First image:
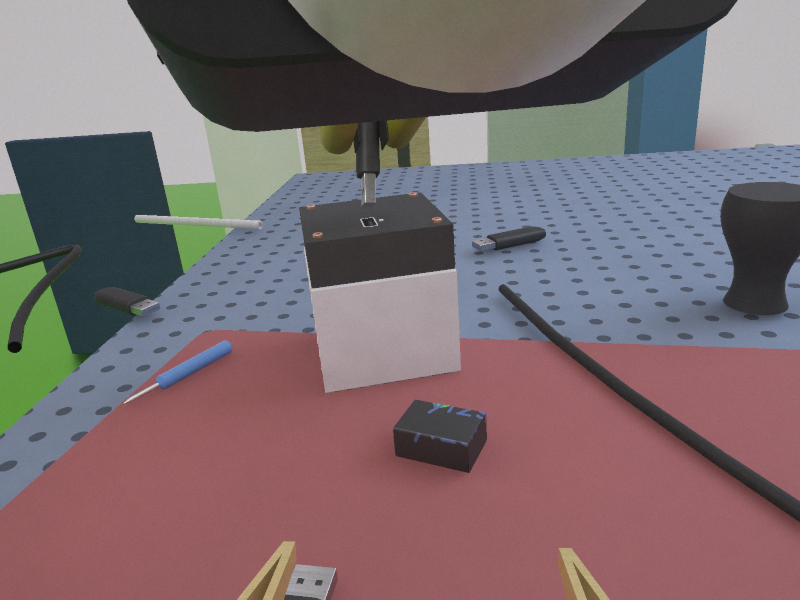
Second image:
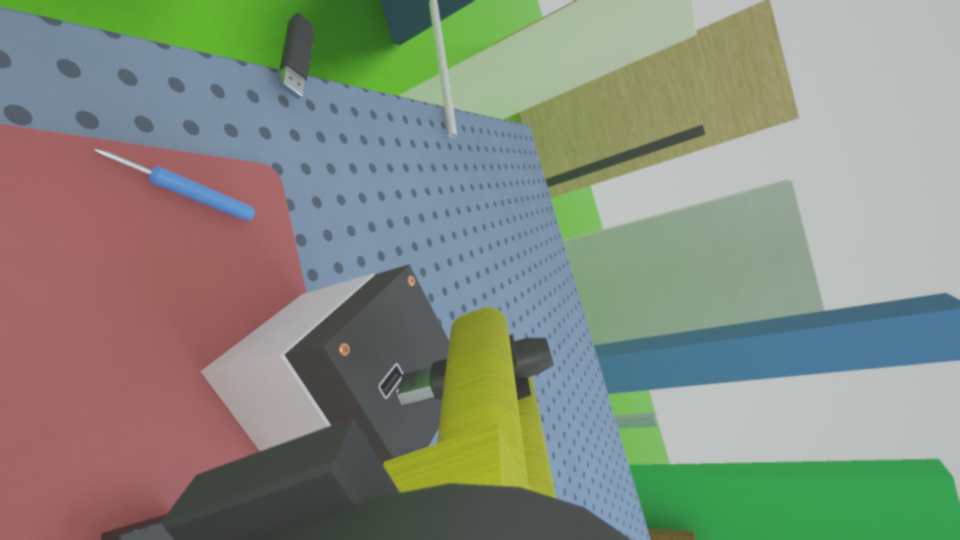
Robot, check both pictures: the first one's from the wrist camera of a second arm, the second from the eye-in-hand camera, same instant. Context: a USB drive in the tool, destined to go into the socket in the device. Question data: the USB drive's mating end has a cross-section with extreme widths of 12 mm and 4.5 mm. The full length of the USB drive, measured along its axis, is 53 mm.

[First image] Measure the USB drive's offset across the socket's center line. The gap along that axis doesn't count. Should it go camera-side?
No.
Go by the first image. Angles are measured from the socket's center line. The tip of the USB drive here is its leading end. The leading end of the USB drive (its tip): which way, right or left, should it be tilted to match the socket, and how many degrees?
Right, 5°
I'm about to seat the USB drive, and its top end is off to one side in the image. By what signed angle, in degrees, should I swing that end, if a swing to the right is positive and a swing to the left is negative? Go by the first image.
-5°
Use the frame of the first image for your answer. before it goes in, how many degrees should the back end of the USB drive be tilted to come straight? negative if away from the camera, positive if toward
+23°
